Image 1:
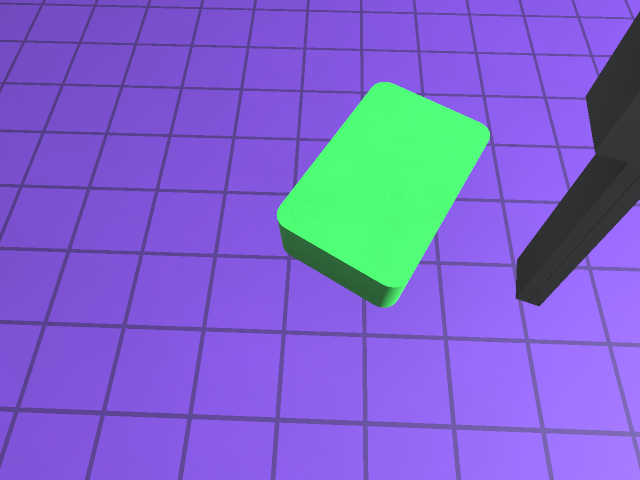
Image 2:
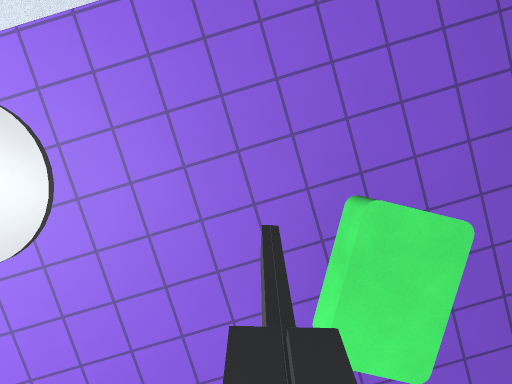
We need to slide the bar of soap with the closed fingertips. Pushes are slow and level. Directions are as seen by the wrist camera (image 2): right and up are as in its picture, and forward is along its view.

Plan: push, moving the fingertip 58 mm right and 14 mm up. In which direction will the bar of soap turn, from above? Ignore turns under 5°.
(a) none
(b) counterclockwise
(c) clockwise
c
